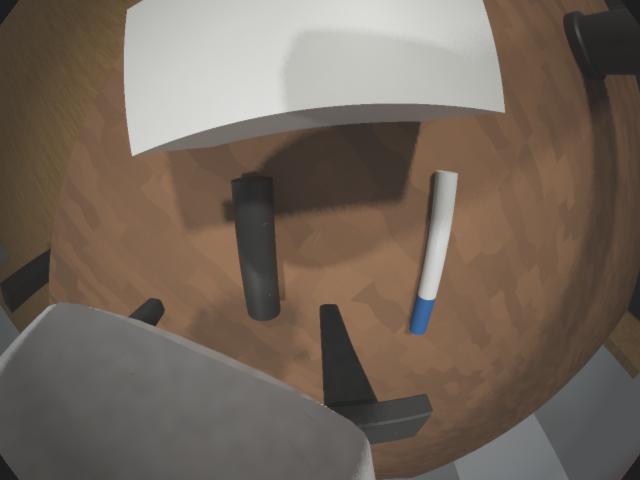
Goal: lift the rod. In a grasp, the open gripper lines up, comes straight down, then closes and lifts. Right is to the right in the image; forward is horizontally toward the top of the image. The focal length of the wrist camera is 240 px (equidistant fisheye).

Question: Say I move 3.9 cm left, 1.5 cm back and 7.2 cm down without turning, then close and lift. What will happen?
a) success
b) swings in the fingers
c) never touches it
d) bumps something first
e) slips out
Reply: d
